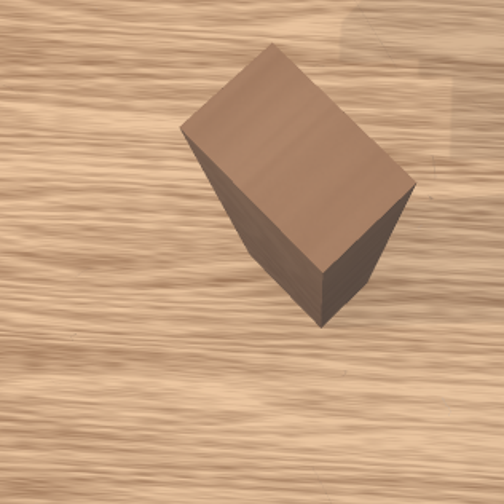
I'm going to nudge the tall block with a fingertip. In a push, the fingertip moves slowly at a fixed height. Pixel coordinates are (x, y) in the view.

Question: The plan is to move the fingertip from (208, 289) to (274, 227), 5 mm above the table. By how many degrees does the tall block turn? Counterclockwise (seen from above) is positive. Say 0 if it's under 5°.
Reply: -30
